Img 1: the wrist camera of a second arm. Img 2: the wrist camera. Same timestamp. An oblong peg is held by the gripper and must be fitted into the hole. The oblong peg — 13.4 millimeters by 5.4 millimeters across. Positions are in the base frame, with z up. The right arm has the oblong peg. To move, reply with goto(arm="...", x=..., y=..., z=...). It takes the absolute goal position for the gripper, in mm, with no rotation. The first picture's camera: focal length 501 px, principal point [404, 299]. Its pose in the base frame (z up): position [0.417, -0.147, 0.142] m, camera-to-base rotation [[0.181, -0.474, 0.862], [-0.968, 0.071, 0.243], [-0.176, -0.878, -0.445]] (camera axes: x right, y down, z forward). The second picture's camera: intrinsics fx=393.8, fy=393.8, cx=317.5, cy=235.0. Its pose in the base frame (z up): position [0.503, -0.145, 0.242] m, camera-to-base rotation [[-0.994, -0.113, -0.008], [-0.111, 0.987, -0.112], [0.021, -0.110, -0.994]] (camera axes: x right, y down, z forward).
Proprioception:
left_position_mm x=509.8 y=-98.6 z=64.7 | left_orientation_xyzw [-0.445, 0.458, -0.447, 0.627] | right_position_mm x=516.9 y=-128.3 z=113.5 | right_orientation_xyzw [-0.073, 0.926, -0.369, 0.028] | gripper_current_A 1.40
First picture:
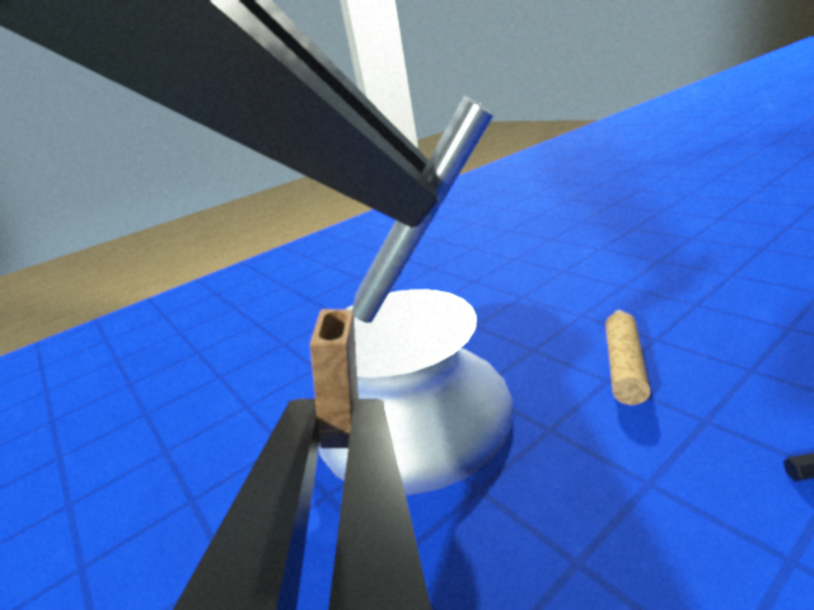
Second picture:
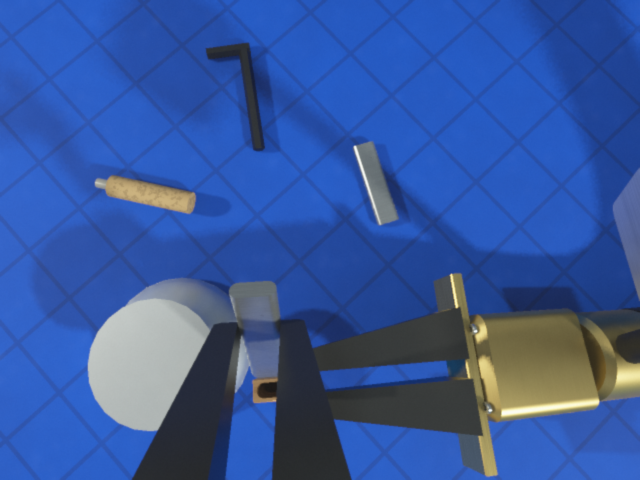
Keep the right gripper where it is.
goto(arm="right", x=516.9, y=-128.3, z=113.5)
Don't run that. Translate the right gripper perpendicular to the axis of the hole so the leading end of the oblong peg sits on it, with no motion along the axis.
goto(arm="right", x=514.5, y=-121.4, z=114.8)
